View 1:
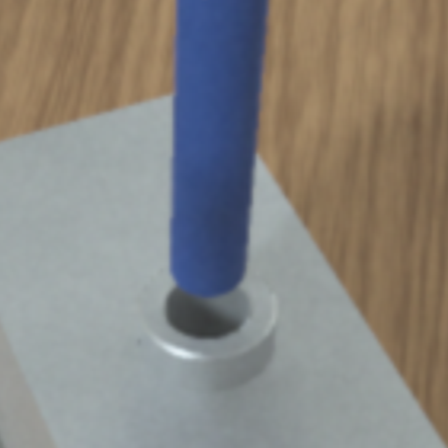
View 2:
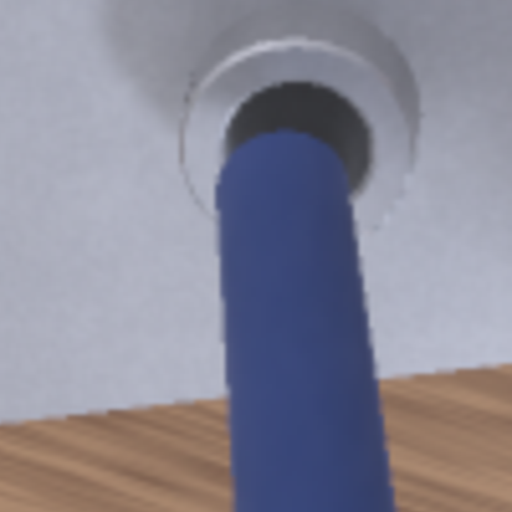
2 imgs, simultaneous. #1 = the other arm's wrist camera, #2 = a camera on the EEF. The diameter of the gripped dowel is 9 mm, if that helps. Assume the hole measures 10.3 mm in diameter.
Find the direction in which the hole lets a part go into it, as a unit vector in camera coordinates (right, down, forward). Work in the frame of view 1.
[0.07, 0.68, 0.73]

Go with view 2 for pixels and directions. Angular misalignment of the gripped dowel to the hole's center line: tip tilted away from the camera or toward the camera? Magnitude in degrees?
Away, 1.0 degrees

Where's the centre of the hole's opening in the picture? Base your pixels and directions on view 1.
(207, 304)

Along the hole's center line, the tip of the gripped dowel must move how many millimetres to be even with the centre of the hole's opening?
6.2 mm

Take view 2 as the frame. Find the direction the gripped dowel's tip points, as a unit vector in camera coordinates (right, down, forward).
[0.03, -0.60, 0.80]

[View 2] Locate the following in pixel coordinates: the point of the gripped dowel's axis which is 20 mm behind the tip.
(297, 343)

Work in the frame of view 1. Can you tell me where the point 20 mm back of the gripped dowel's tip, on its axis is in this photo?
(214, 155)

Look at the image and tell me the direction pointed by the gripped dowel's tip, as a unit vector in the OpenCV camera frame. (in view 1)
[0.06, 0.58, 0.81]

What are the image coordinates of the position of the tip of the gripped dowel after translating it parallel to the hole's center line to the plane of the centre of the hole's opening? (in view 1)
(207, 301)

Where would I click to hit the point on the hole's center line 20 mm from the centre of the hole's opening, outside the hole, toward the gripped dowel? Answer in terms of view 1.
(208, 182)

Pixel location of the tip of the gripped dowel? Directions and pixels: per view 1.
(207, 265)

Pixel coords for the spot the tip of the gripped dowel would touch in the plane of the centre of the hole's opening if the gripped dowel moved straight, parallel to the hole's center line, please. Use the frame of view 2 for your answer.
(289, 150)

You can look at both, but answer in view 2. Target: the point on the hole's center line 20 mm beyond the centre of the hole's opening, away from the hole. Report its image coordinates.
(271, 295)

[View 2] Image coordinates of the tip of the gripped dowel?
(282, 192)

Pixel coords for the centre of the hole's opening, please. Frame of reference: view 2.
(296, 152)

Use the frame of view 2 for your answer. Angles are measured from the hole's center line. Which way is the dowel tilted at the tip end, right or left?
Left

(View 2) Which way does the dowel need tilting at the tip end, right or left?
Right
